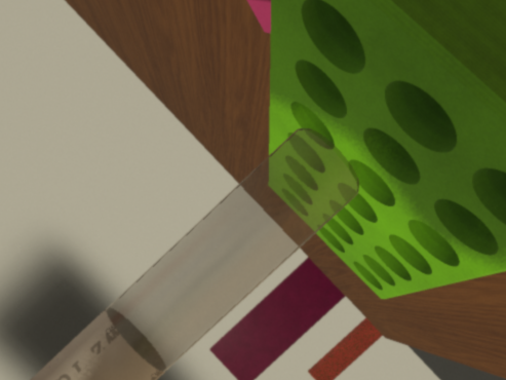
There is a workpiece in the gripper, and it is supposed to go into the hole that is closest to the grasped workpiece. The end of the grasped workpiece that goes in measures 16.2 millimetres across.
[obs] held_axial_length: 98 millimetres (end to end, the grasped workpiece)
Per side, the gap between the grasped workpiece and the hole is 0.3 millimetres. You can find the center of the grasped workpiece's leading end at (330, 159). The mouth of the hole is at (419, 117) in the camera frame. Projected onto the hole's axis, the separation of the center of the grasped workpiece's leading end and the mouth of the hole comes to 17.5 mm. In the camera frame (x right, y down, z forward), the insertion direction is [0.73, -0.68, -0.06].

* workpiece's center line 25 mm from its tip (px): (229, 253)
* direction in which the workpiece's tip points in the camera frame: [0.73, -0.68, -0.06]
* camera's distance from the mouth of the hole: 11.1 cm
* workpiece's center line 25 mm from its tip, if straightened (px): (229, 253)
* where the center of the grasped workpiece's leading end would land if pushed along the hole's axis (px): (402, 91)
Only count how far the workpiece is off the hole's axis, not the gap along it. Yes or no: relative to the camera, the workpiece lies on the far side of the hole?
No
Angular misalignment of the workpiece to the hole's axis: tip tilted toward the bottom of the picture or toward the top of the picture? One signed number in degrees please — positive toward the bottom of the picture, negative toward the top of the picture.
0
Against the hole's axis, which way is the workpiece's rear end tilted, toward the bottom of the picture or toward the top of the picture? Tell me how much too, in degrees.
0°
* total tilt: 0°
